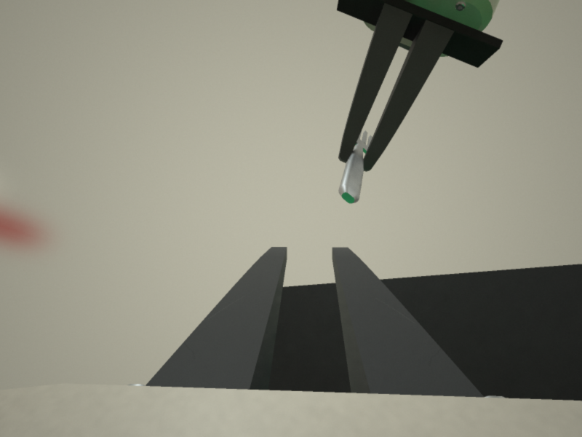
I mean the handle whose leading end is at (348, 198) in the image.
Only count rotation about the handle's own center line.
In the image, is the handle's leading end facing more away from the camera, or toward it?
toward

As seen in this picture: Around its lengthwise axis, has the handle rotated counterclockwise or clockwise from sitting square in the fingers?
clockwise
